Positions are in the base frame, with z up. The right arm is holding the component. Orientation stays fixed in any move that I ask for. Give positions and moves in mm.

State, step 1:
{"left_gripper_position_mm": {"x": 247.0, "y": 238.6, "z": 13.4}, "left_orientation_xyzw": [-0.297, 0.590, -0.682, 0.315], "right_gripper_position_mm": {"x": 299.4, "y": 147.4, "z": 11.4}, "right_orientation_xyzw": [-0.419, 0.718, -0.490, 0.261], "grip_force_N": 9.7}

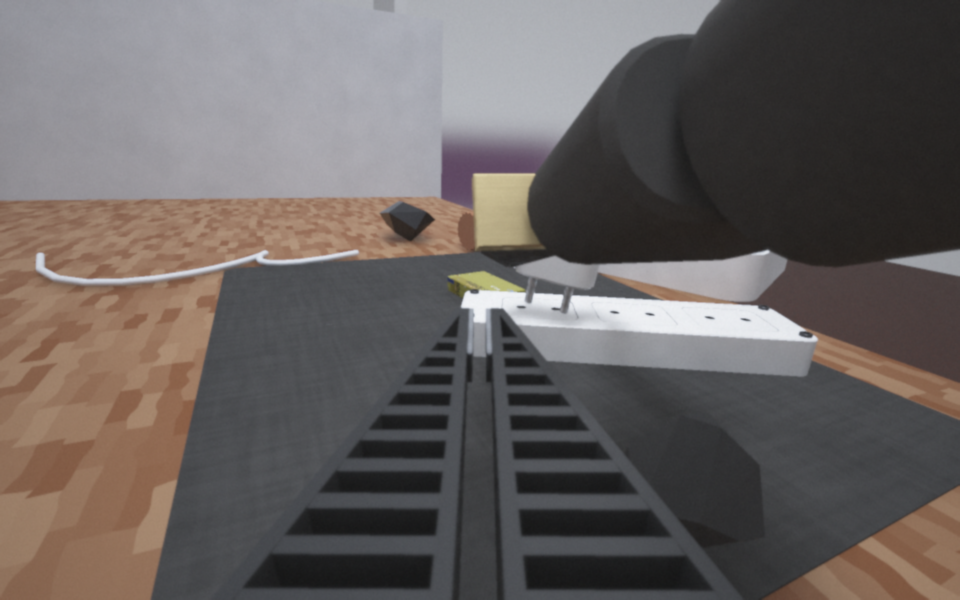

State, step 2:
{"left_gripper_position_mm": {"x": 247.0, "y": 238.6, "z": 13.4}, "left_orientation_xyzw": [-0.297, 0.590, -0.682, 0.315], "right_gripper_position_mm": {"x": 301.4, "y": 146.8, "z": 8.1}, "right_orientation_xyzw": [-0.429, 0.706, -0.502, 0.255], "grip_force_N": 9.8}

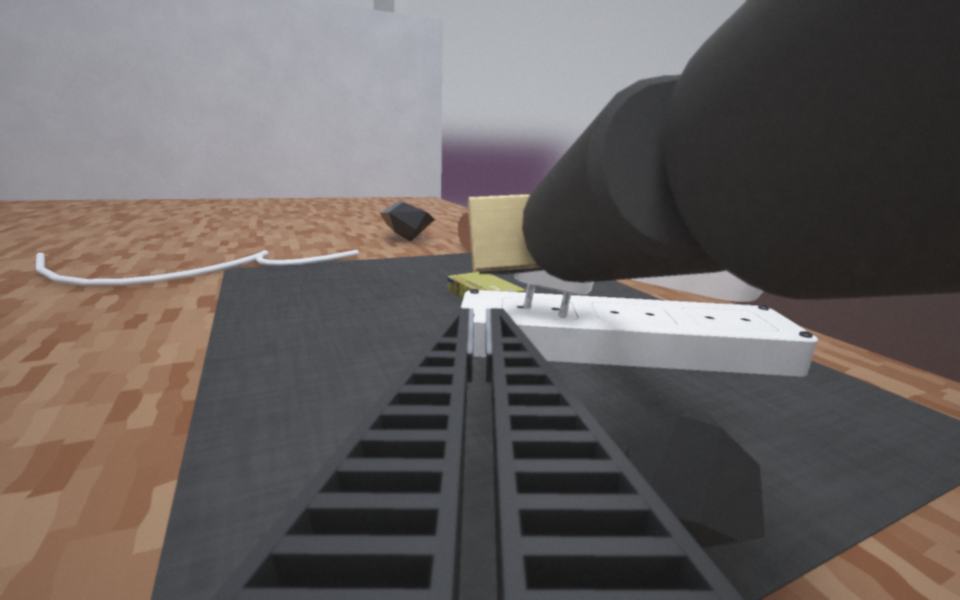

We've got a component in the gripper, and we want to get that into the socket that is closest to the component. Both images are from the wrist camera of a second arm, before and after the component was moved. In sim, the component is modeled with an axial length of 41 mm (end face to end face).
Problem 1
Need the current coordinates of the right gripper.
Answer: {"x": 301.4, "y": 146.8, "z": 8.1}
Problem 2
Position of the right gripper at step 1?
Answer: {"x": 299.4, "y": 147.4, "z": 11.4}
